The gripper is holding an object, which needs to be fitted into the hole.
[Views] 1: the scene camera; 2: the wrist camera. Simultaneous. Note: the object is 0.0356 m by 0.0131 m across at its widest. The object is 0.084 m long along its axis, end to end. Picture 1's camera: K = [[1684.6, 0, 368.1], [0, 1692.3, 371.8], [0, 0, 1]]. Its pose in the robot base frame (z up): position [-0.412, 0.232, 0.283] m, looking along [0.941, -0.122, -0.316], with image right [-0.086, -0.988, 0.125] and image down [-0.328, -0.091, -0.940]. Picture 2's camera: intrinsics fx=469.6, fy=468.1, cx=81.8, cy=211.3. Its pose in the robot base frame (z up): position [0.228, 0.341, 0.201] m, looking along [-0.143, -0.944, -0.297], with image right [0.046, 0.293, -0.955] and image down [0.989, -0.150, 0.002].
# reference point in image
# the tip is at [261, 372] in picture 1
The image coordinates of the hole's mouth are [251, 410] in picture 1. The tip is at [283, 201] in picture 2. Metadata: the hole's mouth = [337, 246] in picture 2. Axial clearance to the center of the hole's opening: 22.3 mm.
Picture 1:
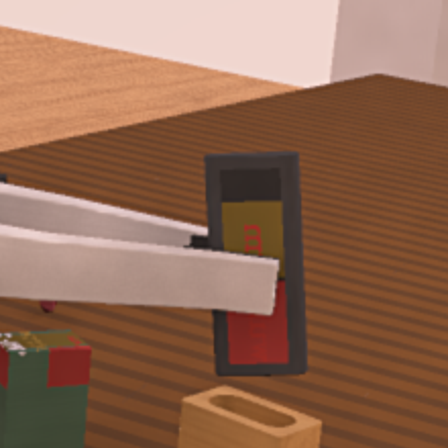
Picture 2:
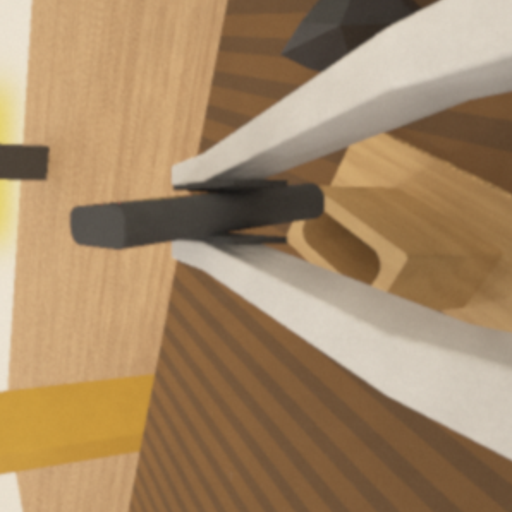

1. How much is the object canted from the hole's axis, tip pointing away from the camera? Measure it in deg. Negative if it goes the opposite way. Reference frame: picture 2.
9
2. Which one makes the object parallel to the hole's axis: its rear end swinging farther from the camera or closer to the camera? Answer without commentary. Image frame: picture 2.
Farther
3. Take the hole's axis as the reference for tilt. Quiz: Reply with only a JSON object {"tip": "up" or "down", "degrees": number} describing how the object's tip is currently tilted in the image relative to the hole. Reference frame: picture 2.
{"tip": "up", "degrees": 6}
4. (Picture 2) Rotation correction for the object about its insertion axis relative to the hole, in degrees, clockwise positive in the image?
+31
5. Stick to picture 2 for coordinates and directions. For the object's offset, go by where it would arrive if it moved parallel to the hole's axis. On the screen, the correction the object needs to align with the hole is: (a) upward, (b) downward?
(b) downward
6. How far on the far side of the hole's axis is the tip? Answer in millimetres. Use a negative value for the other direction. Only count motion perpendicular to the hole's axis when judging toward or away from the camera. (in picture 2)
3.2
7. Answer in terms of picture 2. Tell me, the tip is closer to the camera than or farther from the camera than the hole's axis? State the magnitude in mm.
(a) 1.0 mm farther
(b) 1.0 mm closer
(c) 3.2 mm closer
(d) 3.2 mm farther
d
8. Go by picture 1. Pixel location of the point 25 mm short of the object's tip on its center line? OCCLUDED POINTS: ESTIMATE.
[258, 308]
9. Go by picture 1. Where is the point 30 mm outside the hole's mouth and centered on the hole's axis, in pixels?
[259, 339]
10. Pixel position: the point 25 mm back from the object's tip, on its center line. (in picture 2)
[235, 208]
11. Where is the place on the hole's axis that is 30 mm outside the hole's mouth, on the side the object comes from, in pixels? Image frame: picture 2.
[274, 248]
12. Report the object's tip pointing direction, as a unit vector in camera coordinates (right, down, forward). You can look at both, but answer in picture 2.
[0.89, -0.10, 0.45]
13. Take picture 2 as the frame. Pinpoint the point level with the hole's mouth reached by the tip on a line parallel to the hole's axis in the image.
[329, 202]
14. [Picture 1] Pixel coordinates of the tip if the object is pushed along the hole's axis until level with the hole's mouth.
[255, 426]
